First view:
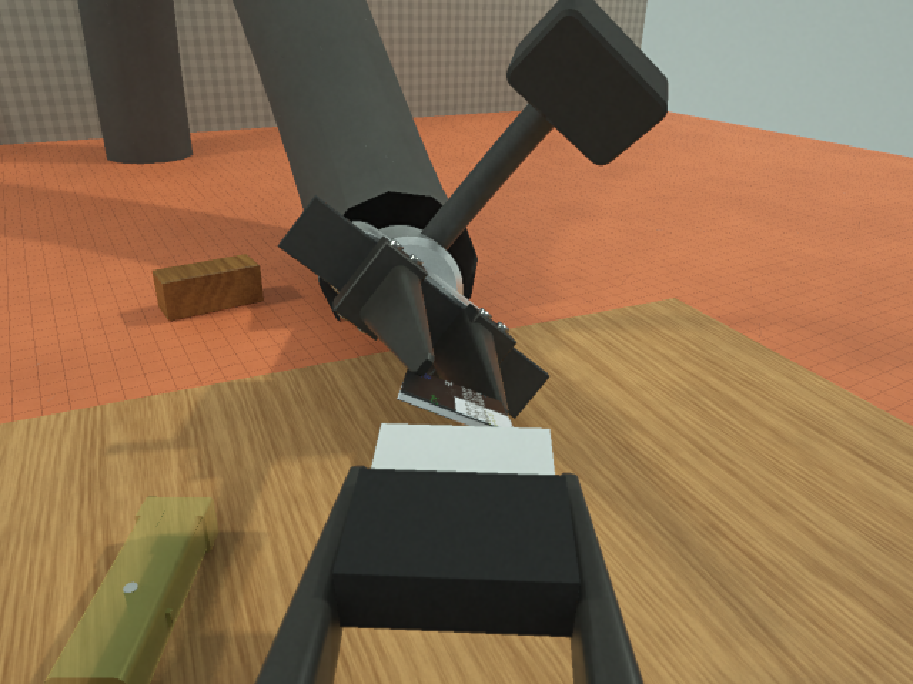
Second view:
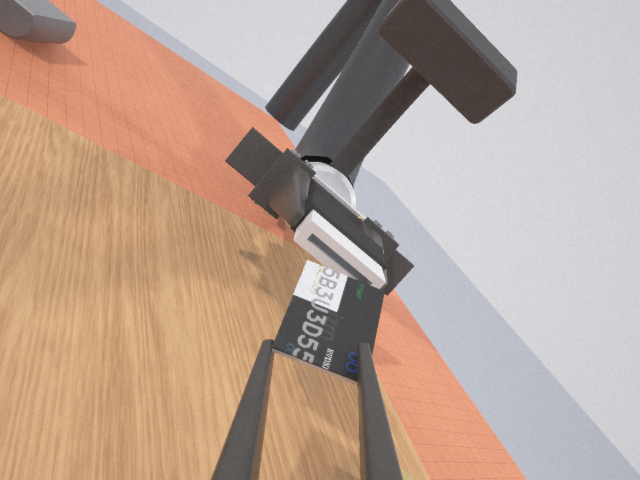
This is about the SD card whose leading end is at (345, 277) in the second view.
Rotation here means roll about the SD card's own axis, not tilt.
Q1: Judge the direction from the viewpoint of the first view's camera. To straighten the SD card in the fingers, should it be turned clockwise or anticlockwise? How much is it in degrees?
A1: Clockwise, 17 deg
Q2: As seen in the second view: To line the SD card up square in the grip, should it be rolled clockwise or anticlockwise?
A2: Anticlockwise
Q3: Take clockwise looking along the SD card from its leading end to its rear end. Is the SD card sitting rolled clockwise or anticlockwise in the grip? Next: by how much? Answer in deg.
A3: Anticlockwise, 17 deg
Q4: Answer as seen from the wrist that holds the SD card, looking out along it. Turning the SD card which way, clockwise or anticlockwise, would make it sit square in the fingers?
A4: Anticlockwise
